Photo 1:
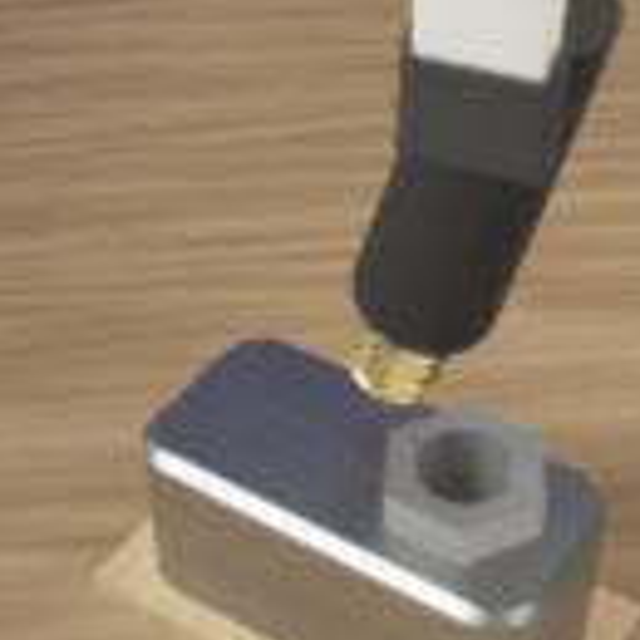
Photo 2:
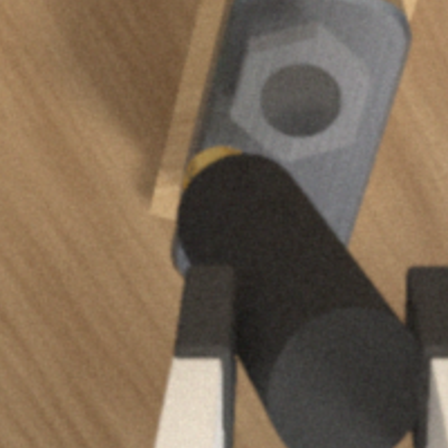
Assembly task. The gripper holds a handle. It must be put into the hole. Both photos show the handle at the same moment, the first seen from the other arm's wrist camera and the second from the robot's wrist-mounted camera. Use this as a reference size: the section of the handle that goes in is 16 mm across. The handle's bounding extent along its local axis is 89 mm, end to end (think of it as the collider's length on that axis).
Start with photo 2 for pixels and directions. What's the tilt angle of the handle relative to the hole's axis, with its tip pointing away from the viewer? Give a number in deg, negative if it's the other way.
+17
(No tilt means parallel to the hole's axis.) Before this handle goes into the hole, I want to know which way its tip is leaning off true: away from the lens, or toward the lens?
Away from the lens
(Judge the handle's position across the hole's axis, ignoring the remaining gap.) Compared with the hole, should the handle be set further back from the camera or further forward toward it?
Further forward
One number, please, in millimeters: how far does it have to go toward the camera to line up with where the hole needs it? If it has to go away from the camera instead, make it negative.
+18 mm
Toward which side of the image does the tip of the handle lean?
Left
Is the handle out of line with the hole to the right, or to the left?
left
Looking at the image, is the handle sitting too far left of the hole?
Yes
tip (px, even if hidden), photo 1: [395, 364]
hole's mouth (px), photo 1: [465, 465]
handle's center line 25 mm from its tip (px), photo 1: [429, 283]
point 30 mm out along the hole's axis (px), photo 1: [477, 320]
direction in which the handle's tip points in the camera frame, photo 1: [-0.14, 0.52, 0.84]
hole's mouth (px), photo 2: [300, 100]
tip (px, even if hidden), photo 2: [219, 183]
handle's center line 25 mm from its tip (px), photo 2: [243, 221]
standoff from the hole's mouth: 0.3 cm
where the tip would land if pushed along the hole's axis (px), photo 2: [220, 175]
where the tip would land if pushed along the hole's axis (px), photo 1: [395, 376]
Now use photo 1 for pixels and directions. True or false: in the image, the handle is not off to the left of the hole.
False
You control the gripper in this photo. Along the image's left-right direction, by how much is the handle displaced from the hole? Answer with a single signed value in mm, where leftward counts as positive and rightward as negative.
+12 mm
